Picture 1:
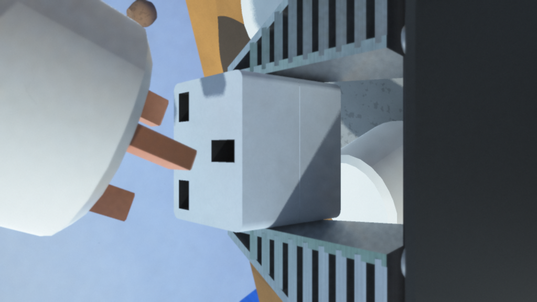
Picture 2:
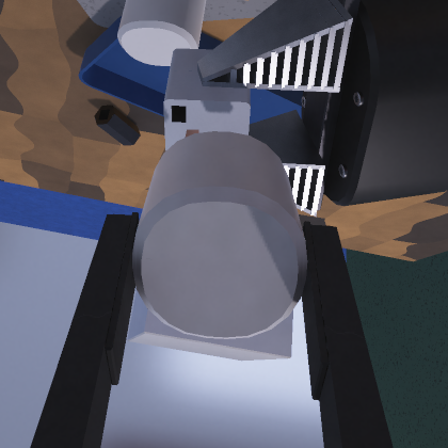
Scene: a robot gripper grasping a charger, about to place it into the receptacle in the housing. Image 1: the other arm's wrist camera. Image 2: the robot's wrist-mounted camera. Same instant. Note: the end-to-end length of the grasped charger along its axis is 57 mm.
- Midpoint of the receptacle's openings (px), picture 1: (204, 151)
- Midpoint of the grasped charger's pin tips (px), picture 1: (165, 160)
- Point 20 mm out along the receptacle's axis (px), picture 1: (121, 151)
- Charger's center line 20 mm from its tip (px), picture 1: (71, 120)
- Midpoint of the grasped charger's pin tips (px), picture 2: (220, 170)
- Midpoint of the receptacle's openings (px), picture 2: (206, 139)
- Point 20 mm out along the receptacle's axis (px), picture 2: (203, 181)
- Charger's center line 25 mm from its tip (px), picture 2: (219, 205)
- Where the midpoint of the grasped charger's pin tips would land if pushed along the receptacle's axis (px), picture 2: (221, 144)
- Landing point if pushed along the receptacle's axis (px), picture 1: (217, 159)
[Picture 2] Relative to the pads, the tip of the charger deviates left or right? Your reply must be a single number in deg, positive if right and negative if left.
-0.7
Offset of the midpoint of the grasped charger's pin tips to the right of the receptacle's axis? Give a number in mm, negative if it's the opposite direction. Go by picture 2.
5
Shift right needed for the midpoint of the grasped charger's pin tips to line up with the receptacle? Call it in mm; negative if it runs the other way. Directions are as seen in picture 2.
-5
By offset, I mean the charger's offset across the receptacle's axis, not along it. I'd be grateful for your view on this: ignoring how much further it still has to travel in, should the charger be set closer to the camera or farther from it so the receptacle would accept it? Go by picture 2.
closer
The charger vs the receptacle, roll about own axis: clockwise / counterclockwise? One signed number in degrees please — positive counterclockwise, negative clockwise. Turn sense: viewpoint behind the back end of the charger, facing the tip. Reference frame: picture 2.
0.0
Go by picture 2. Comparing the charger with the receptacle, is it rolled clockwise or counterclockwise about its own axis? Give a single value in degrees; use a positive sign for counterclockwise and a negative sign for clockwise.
0.0
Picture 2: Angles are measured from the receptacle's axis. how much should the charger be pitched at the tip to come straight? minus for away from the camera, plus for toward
+21.5°
